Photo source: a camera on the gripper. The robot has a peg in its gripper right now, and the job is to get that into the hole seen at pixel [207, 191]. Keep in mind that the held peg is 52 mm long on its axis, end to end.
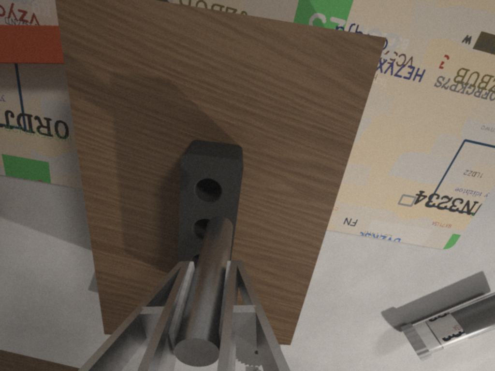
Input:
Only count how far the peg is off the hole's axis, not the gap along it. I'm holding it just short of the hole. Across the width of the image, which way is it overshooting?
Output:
To the right.
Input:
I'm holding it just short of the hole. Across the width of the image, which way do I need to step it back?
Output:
To the left.
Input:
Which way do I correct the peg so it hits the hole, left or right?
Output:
left
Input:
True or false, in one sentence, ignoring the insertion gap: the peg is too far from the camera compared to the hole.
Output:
True, it is too far from the camera.
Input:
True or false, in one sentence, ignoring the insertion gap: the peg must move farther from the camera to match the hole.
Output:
False, it must not move farther from the camera.
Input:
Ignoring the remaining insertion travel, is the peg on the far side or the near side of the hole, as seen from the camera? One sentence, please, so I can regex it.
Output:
It is on the far side.
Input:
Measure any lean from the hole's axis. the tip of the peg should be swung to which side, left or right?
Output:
left
